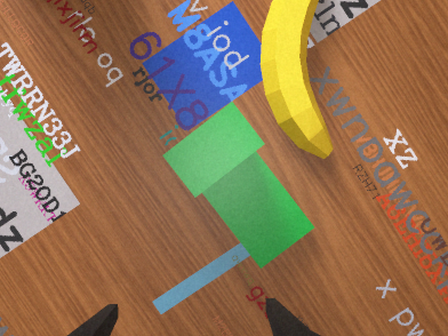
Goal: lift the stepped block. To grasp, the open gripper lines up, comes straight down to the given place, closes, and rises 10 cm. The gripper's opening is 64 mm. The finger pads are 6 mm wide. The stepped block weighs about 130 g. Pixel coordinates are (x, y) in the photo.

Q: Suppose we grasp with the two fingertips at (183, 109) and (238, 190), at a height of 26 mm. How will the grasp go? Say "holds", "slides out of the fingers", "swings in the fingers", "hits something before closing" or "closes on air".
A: holds
